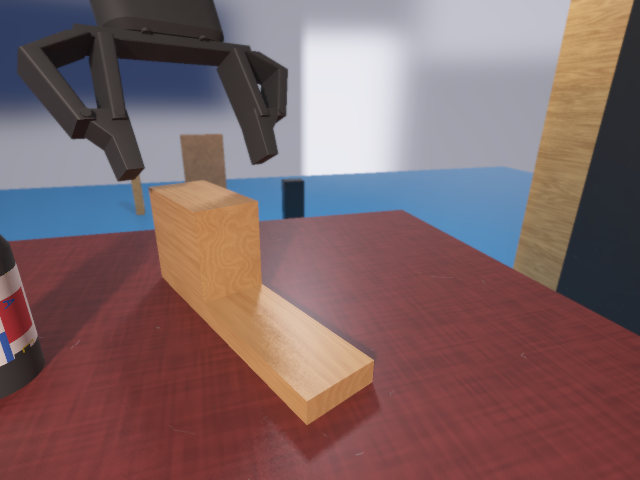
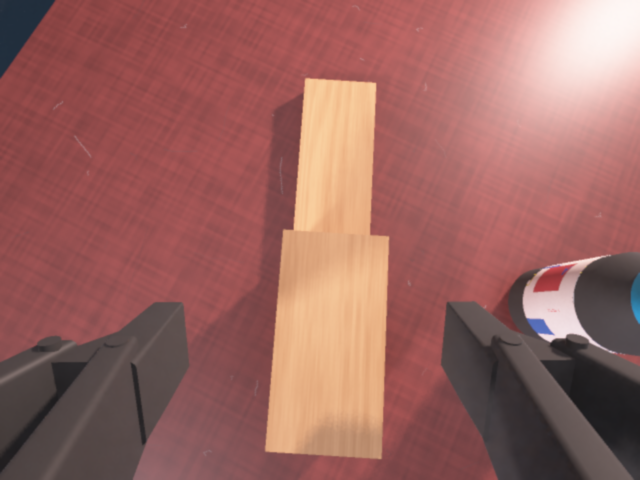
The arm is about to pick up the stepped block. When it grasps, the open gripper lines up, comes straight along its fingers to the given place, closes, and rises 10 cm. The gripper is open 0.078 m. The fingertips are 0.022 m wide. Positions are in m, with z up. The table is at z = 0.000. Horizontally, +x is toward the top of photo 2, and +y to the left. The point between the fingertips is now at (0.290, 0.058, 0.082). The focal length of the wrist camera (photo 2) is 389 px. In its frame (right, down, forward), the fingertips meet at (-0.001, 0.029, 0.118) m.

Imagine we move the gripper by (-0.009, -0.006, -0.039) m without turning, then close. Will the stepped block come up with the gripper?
Yes.

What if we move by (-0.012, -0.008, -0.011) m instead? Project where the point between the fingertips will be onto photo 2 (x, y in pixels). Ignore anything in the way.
(340, 369)

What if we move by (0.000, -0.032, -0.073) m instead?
(381, 325)
